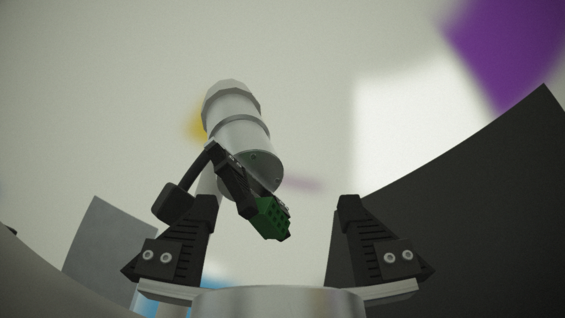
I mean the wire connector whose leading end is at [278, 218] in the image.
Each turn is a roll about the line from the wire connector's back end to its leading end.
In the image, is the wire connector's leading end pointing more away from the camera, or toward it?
Toward
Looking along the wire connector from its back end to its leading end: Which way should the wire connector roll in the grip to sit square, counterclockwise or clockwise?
Clockwise
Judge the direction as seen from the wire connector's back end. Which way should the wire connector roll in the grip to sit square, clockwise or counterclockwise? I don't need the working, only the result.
Clockwise
